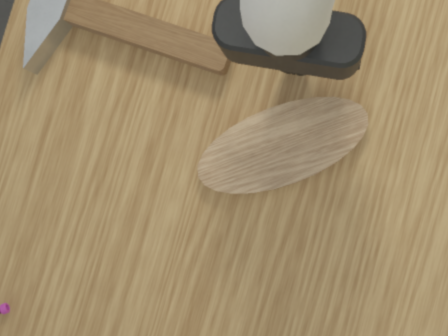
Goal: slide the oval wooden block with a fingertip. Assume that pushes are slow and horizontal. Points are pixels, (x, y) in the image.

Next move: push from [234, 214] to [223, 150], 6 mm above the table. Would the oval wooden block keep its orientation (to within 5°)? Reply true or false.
false

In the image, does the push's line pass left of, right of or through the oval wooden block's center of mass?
Left of it

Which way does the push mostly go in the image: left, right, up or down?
up
